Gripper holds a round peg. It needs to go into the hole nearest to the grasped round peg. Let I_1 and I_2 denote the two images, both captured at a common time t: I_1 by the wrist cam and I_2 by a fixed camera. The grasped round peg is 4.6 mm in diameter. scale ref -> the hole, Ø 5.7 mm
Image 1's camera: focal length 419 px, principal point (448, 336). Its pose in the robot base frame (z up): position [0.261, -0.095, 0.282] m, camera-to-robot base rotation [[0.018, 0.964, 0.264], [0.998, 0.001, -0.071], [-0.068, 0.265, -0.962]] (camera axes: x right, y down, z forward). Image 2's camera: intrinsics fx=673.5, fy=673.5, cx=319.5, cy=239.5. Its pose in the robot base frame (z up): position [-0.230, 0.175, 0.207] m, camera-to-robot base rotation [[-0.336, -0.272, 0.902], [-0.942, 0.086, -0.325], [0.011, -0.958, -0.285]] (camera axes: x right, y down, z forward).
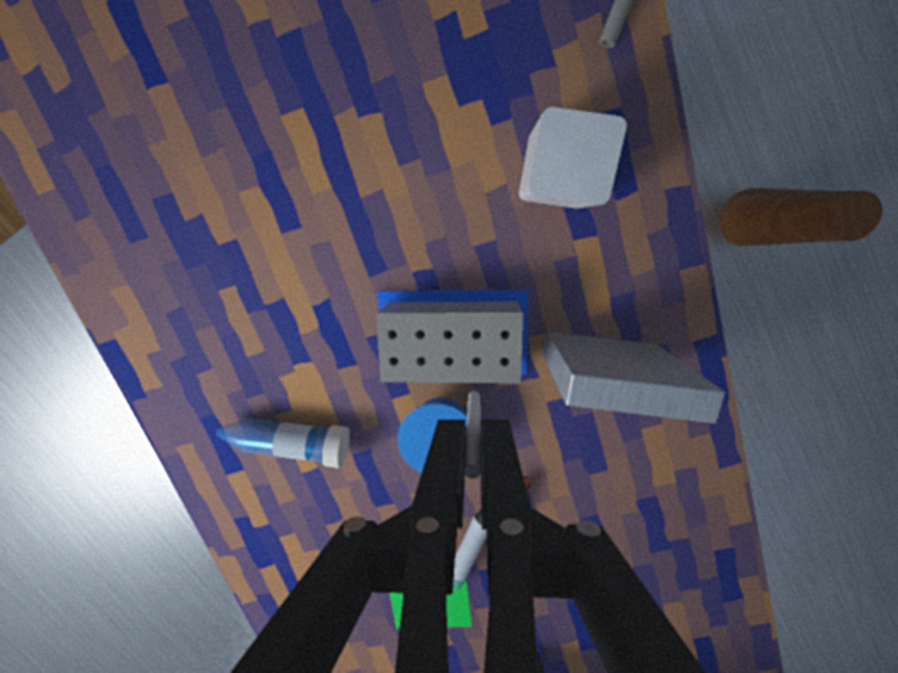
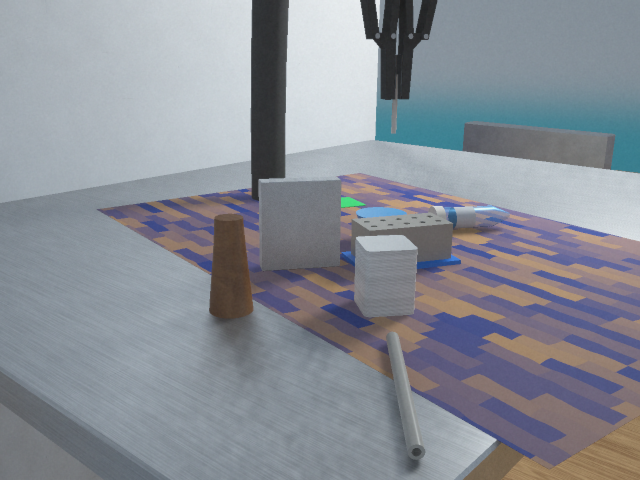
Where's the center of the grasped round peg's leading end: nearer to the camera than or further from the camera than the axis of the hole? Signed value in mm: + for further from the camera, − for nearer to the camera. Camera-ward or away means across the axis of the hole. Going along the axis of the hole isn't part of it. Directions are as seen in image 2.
+2
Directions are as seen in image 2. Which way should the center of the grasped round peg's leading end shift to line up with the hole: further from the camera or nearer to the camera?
nearer
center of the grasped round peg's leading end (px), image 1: (474, 396)
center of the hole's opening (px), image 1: (476, 334)
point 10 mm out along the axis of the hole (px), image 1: (476, 339)
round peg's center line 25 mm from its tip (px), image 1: (473, 425)
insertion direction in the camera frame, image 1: [0.07, -0.26, 0.96]
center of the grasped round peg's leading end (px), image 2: (393, 133)
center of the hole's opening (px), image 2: (390, 224)
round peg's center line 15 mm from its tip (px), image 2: (394, 116)
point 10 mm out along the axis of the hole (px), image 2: (390, 214)
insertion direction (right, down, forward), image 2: [-0.01, 0.96, 0.29]
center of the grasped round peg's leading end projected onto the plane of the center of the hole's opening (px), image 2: (389, 224)
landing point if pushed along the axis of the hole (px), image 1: (475, 338)
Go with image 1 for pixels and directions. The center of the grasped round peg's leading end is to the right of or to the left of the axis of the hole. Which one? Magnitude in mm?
1 mm left
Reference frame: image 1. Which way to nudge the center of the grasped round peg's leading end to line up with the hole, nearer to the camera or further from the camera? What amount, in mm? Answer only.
2 mm nearer
